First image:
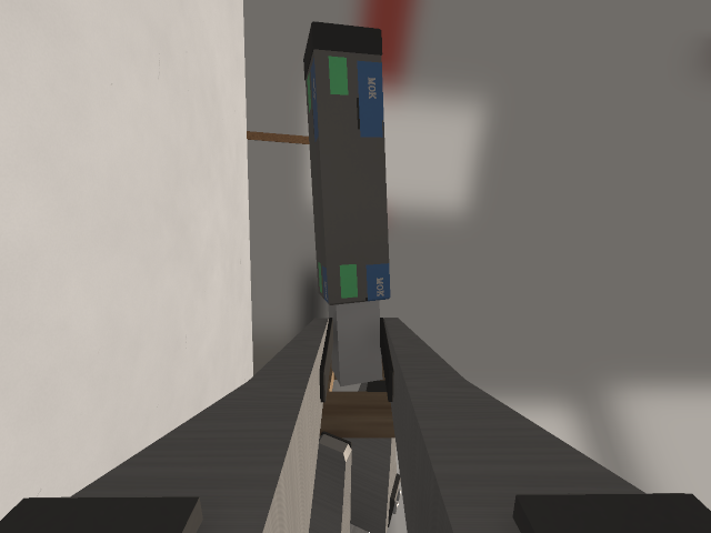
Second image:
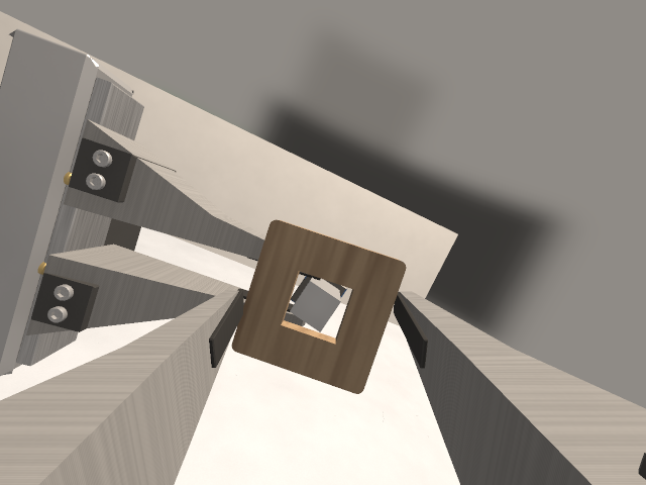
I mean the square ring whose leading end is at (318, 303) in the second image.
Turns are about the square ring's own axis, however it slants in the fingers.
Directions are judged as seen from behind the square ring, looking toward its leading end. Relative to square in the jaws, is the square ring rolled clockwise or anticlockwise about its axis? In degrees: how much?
18° clockwise
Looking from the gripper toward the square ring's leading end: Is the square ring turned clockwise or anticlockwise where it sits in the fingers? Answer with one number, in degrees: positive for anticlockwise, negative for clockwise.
-18
